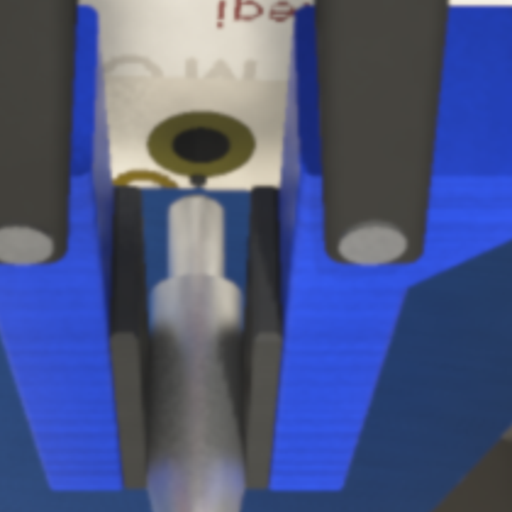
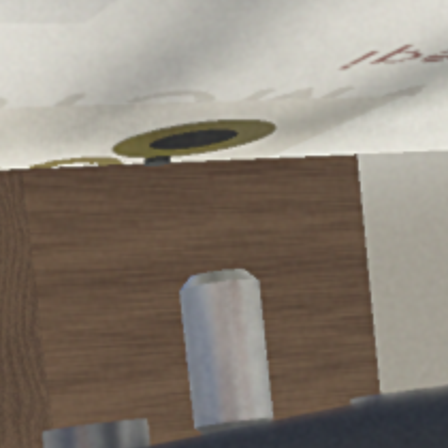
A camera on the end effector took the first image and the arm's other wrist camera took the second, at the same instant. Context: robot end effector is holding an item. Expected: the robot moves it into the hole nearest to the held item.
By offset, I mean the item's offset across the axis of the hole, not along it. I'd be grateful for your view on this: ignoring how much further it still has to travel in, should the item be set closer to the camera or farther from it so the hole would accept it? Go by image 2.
farther

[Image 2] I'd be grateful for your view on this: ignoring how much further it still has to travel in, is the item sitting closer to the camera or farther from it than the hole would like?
closer

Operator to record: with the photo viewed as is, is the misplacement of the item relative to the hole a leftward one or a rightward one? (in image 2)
Rightward

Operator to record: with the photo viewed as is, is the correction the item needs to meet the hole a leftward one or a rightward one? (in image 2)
Leftward

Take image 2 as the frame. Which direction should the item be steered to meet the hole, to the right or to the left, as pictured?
It should be steered to the left.
